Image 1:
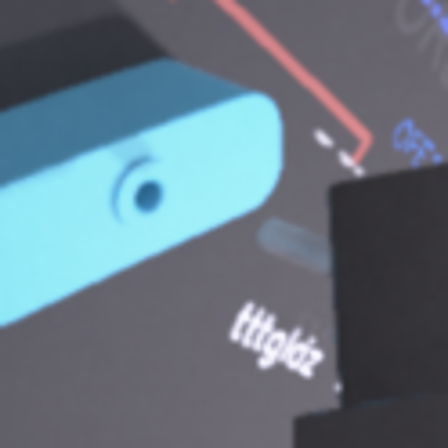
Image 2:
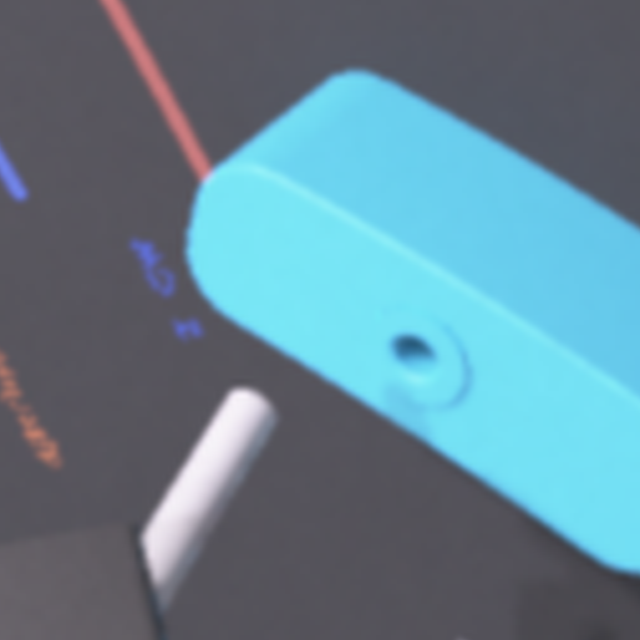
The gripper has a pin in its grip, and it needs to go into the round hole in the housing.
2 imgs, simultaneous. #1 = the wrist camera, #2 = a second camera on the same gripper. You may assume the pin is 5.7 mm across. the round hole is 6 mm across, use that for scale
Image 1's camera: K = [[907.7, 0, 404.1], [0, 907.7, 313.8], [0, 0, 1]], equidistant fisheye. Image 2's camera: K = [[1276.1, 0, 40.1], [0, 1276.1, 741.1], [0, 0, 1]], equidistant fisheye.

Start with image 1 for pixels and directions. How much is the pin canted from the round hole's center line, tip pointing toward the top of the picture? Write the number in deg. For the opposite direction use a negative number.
-4
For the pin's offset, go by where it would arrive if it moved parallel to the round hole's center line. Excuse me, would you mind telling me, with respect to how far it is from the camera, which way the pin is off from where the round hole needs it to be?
Too far from the camera
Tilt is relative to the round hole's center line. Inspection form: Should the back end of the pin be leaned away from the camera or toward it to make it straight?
The back end should be leaned 13° away from the camera.
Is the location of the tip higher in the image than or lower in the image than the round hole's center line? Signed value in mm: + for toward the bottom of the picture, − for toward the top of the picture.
-5
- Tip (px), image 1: (272, 235)
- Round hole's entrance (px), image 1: (148, 196)
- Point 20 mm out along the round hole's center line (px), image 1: (214, 234)
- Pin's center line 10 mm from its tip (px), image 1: (304, 247)
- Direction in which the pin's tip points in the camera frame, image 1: [-0.64, -0.28, 0.71]
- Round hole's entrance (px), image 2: (414, 358)
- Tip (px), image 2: (253, 408)
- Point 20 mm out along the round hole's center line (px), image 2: (336, 451)
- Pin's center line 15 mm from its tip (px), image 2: (189, 513)
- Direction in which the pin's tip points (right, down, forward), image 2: [0.51, -0.83, 0.21]
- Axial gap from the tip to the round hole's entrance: 24 mm
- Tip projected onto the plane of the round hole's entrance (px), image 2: (353, 302)
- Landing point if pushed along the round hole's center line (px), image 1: (192, 191)
